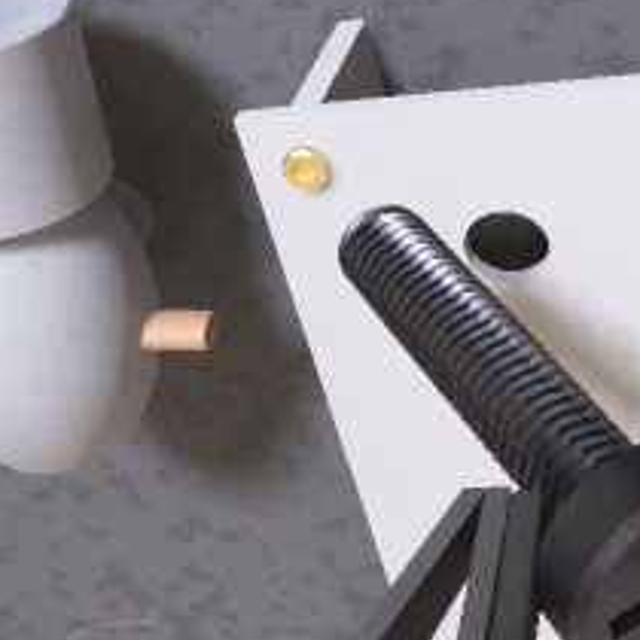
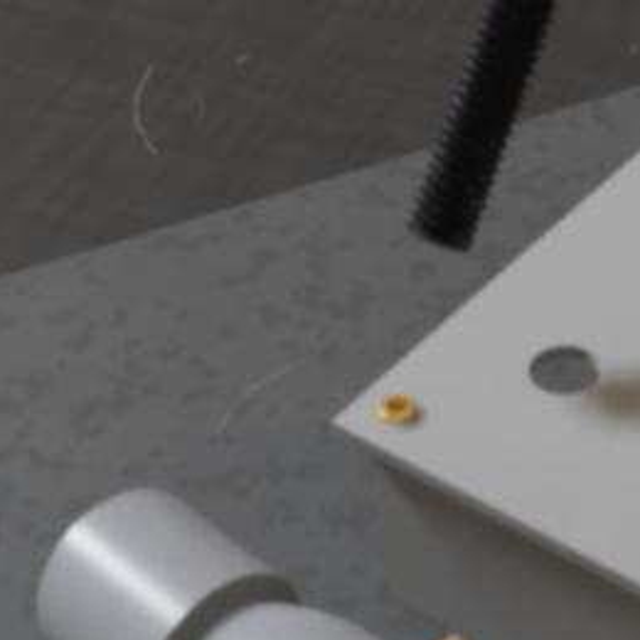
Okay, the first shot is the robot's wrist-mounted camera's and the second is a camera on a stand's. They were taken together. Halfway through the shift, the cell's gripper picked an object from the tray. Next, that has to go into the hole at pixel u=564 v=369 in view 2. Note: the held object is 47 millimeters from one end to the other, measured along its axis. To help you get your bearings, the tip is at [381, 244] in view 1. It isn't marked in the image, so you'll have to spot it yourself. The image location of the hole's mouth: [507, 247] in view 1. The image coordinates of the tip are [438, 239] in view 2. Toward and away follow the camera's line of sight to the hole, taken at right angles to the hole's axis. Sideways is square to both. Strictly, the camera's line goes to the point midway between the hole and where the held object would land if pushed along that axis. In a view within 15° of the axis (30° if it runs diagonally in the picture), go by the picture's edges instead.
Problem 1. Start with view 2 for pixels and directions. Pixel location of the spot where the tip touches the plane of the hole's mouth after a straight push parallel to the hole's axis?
[449, 356]
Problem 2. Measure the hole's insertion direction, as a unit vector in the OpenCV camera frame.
[0.04, 0.61, 0.79]
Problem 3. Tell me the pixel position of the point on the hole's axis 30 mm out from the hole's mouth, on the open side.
[556, 156]
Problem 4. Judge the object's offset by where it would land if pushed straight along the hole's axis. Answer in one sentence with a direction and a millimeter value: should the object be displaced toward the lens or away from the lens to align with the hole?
It should be displaced 3.7 mm toward the lens.
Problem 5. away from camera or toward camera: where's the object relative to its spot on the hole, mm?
away from camera, 3.7 mm
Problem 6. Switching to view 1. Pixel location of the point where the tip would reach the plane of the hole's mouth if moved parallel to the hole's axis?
[419, 143]
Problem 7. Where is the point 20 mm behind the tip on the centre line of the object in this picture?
[487, 364]
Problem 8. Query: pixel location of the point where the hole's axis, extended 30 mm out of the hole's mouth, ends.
[456, 452]
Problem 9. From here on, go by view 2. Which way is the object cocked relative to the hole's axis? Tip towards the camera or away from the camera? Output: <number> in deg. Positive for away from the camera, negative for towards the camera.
-26
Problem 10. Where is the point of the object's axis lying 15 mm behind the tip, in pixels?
[484, 109]
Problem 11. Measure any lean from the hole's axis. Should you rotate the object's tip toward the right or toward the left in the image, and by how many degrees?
Toward the right, 24°
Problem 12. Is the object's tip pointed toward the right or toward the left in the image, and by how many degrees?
Toward the left, 24°
